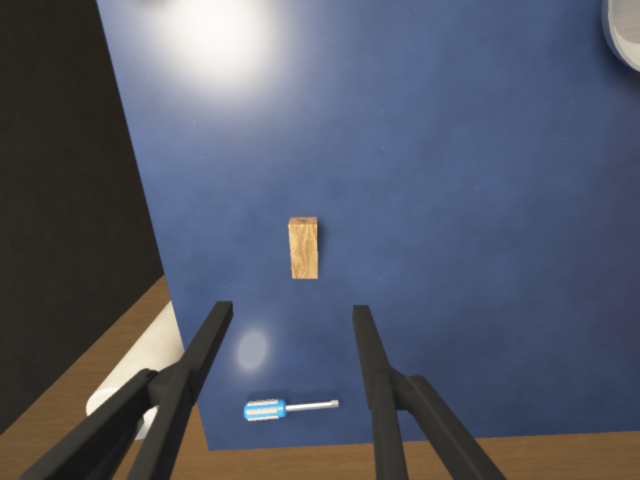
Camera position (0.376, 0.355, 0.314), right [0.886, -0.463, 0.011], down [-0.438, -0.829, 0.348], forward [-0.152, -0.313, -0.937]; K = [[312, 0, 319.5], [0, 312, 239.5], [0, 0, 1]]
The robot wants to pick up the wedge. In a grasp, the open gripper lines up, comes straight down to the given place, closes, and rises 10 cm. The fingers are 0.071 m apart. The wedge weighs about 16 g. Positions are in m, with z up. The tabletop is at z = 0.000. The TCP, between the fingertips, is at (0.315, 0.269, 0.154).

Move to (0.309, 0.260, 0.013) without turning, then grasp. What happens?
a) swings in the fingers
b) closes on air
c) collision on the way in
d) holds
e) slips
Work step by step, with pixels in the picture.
Open fingertips: (267, 241) and (336, 244)
Their height above the table: 0.013 m
Way in: clear.
The fingers overlap it by 0.006 m from their tips.
Width at the pads: 0.027 m
Once gripped, the pads press on it head-on.
Weight: about 16 g
Center of mass: (303, 243), 0.003 m horizontally from the middle of where it's gripped
The pads can hold that.
Answer: d

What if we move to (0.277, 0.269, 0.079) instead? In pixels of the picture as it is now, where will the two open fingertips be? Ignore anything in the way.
(217, 277) and (301, 280)

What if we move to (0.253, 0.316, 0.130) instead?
(122, 271) and (232, 274)

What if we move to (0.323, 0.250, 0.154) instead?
(262, 327) and (378, 331)

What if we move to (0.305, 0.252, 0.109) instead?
(249, 297) and (344, 300)

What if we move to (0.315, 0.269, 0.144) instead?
(237, 299) and (351, 302)

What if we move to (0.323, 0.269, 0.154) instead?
(244, 303) and (365, 306)

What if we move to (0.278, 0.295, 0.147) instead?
(161, 293) and (278, 296)
